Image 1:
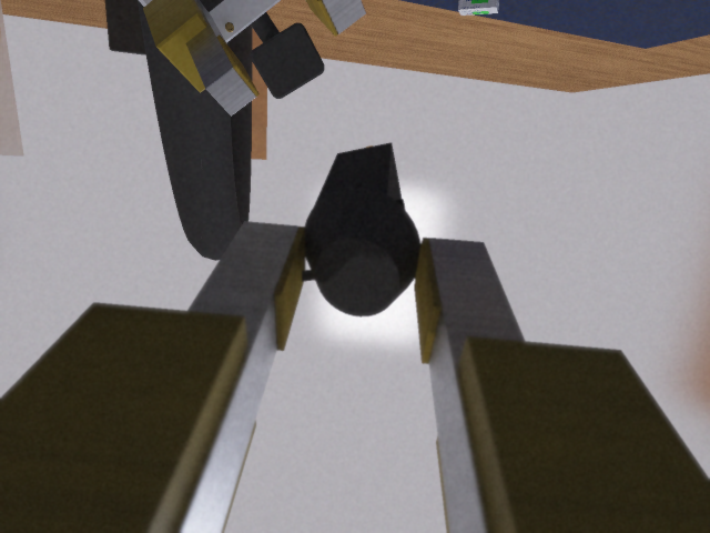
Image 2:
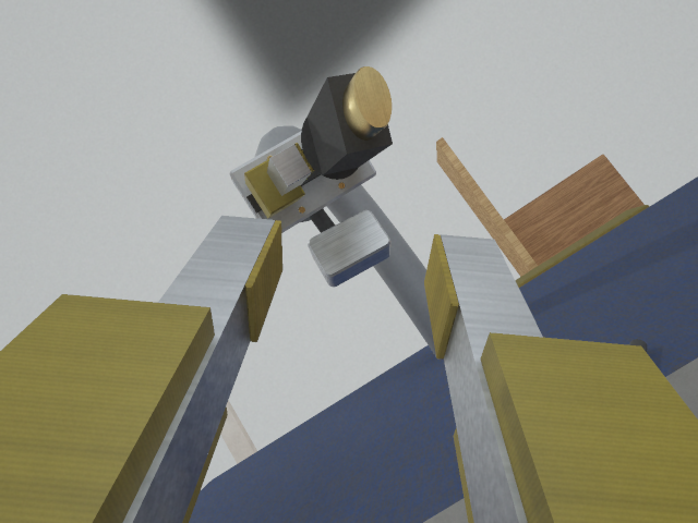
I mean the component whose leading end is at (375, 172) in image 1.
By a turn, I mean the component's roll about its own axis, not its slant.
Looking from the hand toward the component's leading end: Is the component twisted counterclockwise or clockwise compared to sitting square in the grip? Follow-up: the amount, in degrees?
counterclockwise, 17°
